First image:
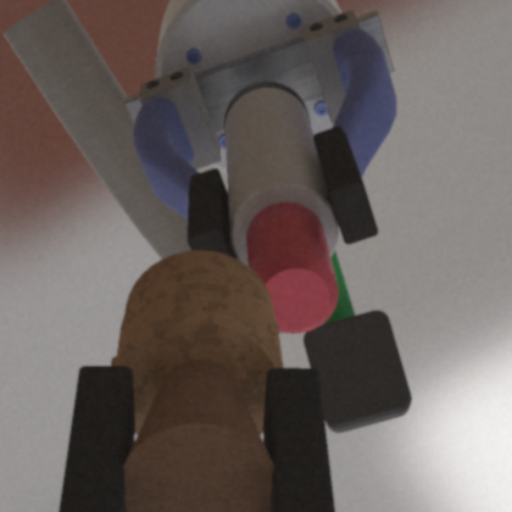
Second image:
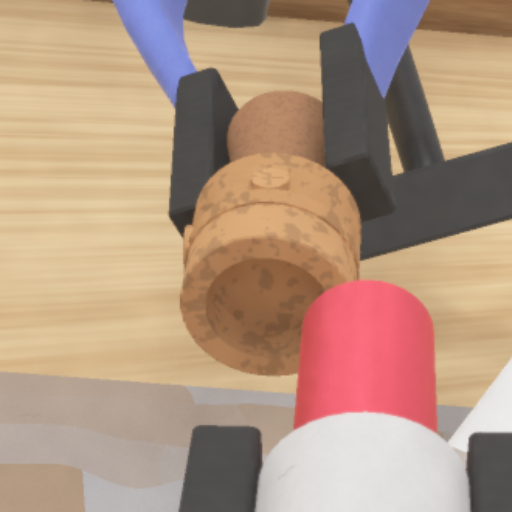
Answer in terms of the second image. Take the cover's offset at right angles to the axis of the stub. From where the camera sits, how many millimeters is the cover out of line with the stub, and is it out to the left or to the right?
14.9 mm, to the left
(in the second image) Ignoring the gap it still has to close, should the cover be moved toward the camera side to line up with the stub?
Yes
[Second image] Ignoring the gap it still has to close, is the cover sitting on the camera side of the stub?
No
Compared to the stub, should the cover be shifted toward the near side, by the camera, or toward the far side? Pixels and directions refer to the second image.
Toward the near side, 14.6 mm.
